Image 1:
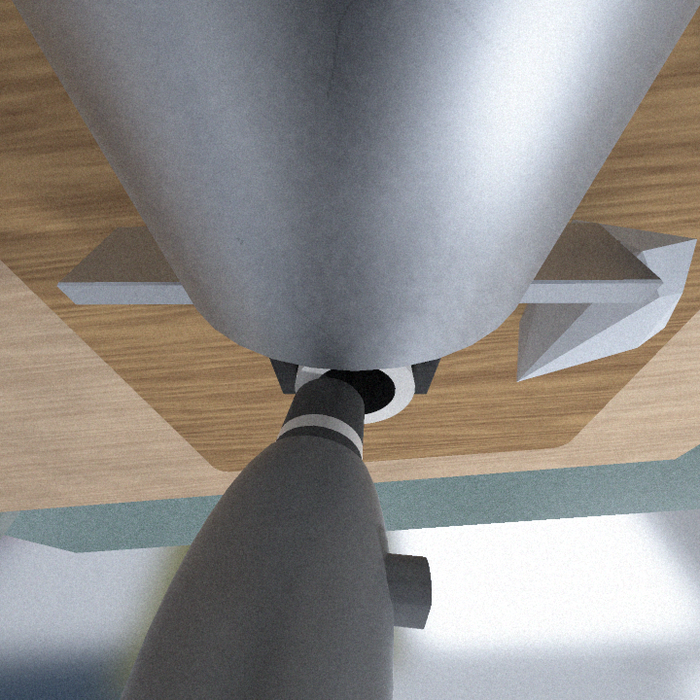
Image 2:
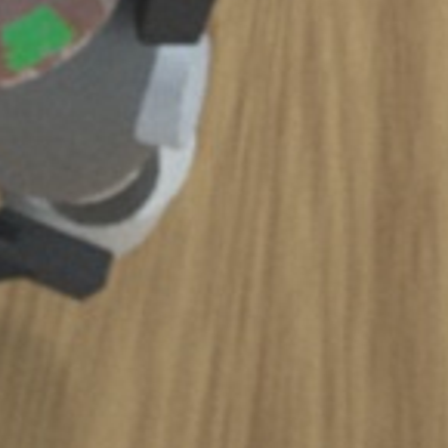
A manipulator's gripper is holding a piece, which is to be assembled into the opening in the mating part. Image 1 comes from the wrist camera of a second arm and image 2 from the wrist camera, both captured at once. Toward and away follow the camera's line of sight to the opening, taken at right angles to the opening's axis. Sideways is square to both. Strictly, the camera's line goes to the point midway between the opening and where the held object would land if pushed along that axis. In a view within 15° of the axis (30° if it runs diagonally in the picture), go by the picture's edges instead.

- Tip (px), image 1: (329, 405)
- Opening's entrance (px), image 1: (354, 392)
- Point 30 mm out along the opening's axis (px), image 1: (354, 501)
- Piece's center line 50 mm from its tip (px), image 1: (276, 637)
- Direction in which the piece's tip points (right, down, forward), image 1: [0.08, -0.47, 0.88]
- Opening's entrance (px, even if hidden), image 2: (94, 125)
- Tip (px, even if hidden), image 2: (99, 165)
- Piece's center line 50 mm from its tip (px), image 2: (32, 39)
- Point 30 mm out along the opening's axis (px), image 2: (115, 57)
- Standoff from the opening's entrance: 2.9 mm
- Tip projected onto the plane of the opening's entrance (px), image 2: (97, 170)
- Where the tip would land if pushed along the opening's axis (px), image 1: (329, 397)

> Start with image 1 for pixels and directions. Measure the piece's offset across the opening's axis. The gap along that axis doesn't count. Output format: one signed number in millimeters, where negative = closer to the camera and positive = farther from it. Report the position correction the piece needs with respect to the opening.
-3.1

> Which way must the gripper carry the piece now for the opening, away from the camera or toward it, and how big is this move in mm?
Toward the camera, 3.1 mm.

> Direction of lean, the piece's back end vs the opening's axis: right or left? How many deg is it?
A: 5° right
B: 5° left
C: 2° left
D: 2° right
B

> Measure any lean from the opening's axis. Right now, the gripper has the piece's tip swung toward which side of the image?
Right

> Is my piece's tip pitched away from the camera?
Yes.

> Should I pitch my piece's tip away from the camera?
No.

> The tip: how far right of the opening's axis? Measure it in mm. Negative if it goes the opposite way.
-7.4

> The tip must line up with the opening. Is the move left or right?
Right
